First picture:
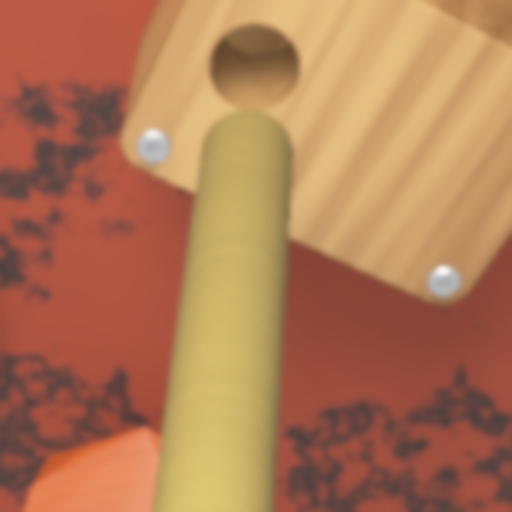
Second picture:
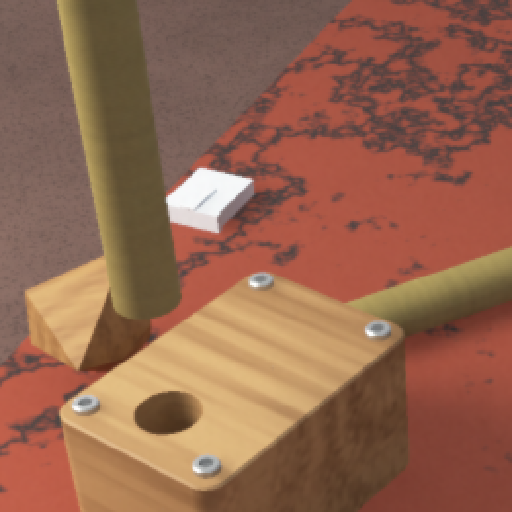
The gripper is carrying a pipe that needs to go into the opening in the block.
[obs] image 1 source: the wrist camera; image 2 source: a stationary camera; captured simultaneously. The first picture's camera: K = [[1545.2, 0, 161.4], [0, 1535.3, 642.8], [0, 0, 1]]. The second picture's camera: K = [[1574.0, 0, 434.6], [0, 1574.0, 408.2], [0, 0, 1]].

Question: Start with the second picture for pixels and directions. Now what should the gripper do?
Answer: It's lined up and straight, so push it straight in.
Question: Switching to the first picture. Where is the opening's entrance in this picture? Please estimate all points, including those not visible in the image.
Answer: [254, 68]
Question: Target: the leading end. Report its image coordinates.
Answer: [247, 153]
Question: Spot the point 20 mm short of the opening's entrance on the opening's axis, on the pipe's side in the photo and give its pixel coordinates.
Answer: [249, 128]
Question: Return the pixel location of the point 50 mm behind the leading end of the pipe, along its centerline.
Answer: [228, 352]
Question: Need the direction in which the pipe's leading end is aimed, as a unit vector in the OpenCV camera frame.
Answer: [0.09, -0.71, 0.70]
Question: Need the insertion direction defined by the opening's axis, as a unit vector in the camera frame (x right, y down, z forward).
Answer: [0.08, -0.71, 0.70]
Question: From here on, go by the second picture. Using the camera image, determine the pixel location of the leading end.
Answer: [147, 299]
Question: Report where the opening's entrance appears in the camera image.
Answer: [168, 412]
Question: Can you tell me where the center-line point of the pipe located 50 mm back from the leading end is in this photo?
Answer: [108, 67]
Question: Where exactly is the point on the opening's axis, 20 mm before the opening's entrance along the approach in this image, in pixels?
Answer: [155, 334]
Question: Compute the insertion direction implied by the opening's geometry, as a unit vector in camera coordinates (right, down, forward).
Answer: [0.02, 0.78, 0.62]
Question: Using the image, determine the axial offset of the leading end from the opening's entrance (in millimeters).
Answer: 28.3 mm
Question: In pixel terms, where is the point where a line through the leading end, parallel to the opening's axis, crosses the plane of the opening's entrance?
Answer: [166, 412]
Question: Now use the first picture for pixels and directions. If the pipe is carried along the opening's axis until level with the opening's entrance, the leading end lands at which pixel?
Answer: [254, 65]
